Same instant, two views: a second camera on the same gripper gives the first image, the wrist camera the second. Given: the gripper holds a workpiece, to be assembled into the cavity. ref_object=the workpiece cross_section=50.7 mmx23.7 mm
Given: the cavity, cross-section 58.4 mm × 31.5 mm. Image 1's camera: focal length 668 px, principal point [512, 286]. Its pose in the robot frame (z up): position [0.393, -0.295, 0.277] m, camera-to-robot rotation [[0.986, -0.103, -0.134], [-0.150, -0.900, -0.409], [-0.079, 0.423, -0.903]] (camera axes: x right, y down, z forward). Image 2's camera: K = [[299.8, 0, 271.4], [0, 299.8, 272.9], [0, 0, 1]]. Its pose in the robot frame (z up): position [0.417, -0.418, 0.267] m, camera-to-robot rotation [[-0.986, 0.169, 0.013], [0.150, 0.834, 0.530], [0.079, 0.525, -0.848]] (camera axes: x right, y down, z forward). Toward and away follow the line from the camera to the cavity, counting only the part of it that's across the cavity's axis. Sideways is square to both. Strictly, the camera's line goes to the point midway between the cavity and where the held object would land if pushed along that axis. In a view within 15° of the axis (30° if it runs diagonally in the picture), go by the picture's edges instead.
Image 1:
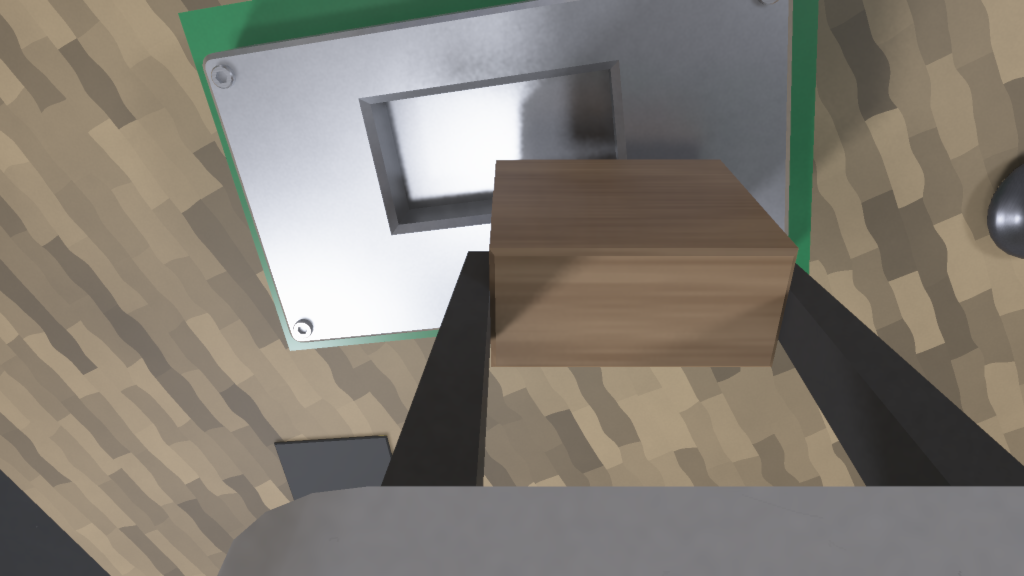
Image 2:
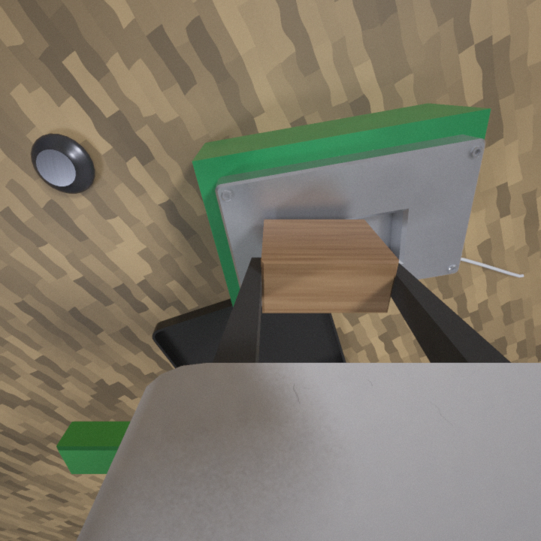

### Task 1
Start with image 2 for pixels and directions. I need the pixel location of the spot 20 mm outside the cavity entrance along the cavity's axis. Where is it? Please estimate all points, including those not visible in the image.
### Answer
[364, 263]

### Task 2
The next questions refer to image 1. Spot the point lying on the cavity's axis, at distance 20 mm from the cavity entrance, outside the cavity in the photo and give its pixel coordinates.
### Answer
[487, 175]

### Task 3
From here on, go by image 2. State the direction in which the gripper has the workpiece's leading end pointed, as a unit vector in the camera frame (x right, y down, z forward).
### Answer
[0.00, -0.48, 0.88]

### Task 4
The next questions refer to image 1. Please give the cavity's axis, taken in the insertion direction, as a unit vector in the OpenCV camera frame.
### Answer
[0.08, -0.42, 0.90]

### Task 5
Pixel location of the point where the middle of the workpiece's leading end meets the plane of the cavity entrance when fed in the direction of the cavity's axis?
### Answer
[602, 194]

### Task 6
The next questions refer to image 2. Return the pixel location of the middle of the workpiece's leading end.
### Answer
[312, 240]

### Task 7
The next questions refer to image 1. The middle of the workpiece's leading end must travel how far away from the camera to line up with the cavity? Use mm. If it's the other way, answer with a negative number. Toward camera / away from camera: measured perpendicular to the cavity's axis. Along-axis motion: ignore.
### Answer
-7.5

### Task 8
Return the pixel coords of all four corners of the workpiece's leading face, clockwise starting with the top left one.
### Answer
[499, 162], [714, 162], [701, 249], [500, 249]

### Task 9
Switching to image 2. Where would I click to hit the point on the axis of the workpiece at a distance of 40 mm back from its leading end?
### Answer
[324, 277]

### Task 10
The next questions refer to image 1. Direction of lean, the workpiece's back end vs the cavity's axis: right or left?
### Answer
right

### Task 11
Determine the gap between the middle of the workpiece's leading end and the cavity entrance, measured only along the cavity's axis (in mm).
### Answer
10.1 mm

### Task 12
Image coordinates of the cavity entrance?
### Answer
[497, 153]

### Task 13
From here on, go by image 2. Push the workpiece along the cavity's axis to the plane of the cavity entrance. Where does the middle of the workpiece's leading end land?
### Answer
[308, 232]

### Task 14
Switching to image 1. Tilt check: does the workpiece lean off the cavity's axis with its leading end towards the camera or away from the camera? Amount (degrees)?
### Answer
towards, 3.0°

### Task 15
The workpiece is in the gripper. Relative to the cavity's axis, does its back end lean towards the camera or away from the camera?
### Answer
away

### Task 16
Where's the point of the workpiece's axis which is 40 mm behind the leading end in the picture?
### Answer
[630, 288]

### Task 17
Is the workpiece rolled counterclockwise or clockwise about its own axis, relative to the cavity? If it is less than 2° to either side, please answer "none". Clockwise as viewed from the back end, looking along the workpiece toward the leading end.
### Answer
clockwise

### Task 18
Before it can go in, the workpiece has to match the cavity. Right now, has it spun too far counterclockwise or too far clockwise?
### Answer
clockwise

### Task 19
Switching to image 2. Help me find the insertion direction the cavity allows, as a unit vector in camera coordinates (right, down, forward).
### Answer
[-0.08, -0.52, 0.85]

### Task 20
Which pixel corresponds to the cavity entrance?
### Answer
[352, 246]

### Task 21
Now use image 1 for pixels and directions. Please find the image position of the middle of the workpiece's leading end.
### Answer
[603, 207]
